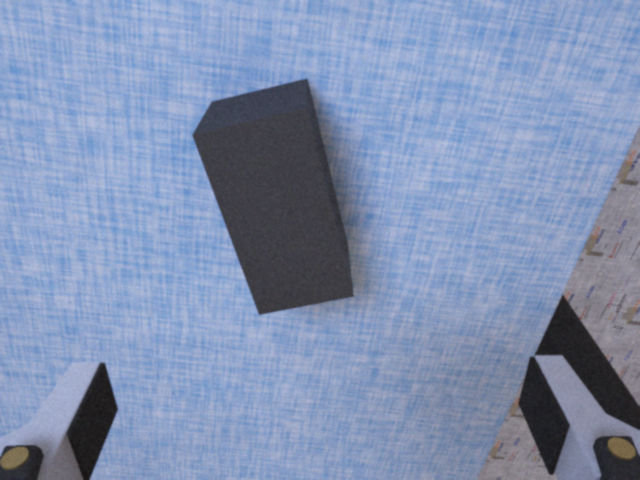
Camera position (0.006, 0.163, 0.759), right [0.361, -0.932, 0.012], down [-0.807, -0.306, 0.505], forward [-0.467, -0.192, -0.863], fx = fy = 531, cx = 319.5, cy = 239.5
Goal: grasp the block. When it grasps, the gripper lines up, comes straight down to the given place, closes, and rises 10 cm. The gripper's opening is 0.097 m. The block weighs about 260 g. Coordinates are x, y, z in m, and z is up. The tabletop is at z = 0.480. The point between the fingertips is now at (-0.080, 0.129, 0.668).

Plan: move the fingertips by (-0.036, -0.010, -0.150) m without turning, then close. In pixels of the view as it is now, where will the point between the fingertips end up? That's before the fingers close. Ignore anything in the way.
(307, 220)

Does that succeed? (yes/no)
yes
